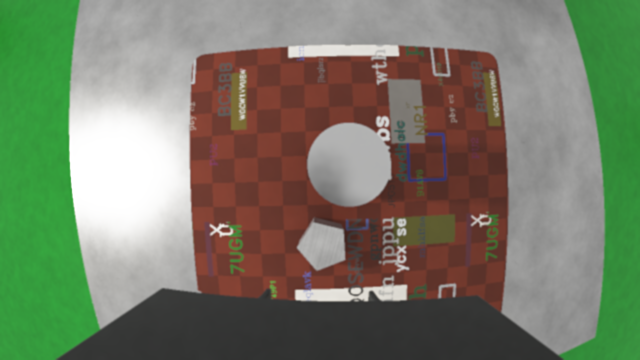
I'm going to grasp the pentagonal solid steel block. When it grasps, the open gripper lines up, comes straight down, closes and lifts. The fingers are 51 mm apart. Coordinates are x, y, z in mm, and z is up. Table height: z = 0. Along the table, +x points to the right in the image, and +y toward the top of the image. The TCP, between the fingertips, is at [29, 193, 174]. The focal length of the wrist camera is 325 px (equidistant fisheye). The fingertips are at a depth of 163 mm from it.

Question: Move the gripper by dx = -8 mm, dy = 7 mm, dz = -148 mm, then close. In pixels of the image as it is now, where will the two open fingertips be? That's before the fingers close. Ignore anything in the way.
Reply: [286, 236] and [339, 237]

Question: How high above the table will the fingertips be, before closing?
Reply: 26 mm

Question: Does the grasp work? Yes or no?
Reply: No

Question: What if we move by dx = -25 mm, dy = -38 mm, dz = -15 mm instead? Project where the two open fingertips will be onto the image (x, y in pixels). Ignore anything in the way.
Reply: [238, 341] and [321, 346]

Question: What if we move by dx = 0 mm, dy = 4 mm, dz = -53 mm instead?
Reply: [283, 263] and [357, 265]

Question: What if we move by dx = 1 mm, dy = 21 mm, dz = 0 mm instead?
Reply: [272, 257] and [371, 260]

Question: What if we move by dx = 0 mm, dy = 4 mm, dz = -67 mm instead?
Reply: [285, 259] and [355, 260]

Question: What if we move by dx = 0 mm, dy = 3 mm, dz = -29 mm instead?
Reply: [278, 275] and [362, 277]

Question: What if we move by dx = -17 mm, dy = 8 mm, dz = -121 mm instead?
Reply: [273, 240] and [331, 242]

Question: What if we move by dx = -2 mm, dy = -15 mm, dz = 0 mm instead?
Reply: [269, 320] and [363, 323]

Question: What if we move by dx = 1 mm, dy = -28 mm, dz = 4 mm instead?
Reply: [274, 346] and [368, 348]
